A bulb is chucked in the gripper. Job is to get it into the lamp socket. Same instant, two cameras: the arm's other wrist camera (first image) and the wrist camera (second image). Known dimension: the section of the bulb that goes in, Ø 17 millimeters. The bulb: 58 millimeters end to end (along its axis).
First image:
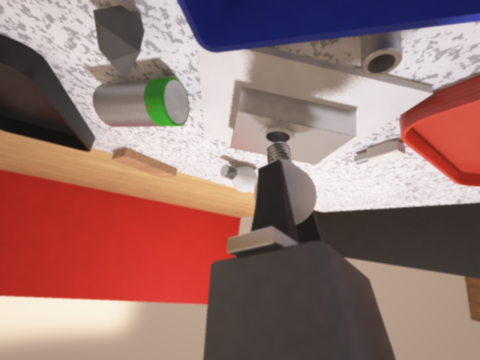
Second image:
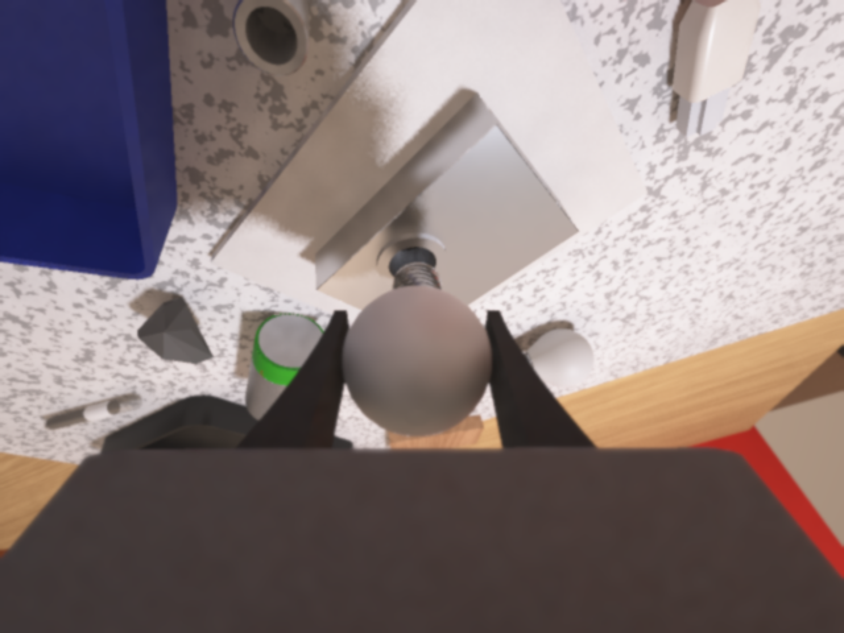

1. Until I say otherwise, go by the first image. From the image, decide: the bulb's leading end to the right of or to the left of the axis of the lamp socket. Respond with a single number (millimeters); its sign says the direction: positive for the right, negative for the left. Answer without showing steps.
+0.8
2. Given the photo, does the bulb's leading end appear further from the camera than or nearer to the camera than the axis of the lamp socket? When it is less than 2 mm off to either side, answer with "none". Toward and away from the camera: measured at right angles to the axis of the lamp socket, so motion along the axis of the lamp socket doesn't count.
none
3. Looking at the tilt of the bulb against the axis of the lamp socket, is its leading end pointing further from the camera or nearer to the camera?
further
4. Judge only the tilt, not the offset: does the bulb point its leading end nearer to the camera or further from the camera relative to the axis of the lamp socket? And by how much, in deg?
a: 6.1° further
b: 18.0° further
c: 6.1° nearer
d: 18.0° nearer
b
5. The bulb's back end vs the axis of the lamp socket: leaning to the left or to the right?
right
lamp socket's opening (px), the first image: x=277, y=137
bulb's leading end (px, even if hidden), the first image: x=277, y=149
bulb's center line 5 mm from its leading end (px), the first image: x=278, y=154
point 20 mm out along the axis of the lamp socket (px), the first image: x=274, y=162
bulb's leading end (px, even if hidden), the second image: x=417, y=283
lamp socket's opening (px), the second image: x=412, y=265
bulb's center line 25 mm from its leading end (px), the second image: x=417, y=326
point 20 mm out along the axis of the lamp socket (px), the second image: x=422, y=308
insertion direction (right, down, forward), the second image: [-0.18, -0.79, 0.58]
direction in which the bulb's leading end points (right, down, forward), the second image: [-0.01, -0.58, 0.82]
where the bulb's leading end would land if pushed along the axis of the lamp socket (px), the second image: x=412, y=263
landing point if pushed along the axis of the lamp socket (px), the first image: x=278, y=137
